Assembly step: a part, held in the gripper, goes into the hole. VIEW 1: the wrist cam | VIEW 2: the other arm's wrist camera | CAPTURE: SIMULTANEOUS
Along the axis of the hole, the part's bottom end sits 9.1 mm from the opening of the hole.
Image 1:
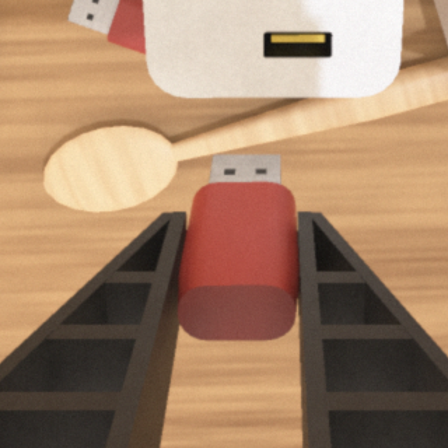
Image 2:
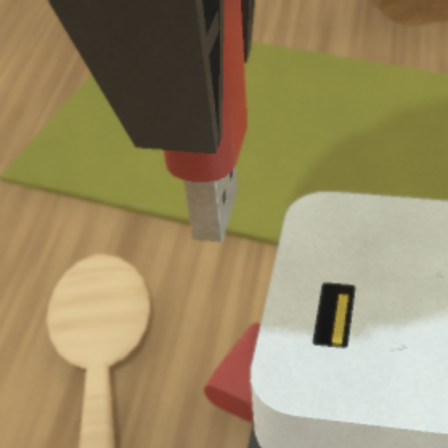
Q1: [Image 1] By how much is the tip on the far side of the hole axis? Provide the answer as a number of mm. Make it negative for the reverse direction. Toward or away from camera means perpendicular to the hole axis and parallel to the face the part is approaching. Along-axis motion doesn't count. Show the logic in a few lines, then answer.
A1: Image 1: tip at [246, 165], hole at [297, 45]
Image 2: tip at [215, 214], hole at [334, 314]
Let g be the gap along the axis, d the offset away from image 1's camera, and s the offset to the right in image 1
s ≈ -9.1 mm
In image 1 it looks 20.3 mm out along the axis: 0.38 g + 0.92 d + 0.09 s = 20.3
In image 2 it looks 13.8 mm out along the axis: 0.67 g + 0.05 d - 0.74 s = 13.8
Solving: g = 9.1 mm, d = 19.2 mm
=> 19.2
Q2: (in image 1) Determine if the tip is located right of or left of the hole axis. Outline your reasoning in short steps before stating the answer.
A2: Tip at [246, 165], hole at [297, 45]
Gap along the axis ≈ 9.1 mm
Pushed straight in, it lands at [248, 138]
Its miss has a component of 48.9 px left
Scale that way ≈ 5.38 px/mm
Offset = 48.9 / 5.38 = 9.1 mm
=> left
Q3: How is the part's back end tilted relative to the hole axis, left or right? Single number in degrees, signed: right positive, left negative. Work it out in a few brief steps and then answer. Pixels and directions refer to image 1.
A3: Tip at [246, 165]
30 mm back along its center line: [238, 285]
If it were straight, that would be at [238, 285]
The difference has a component of 0.0 px right
At about 7.36 px/mm, that's 0.0 / 7.36 = 0.0 mm
Its back end leans asin(0.0 / 30) = 0° that way
=> 0
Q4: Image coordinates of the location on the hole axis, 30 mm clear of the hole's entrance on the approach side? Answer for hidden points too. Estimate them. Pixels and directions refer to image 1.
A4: [304, 125]
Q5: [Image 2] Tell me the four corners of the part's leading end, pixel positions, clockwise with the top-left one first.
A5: [209, 187], [238, 189], [222, 243], [192, 240]
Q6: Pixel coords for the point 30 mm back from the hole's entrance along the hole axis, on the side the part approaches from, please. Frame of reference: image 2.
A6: [345, 141]
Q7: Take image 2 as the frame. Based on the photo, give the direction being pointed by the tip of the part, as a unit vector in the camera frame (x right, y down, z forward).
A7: [0.04, 0.59, 0.80]
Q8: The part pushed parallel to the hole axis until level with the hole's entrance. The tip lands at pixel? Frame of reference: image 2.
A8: [220, 259]
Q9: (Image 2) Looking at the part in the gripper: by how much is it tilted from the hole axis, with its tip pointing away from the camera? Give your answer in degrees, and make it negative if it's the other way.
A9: 0
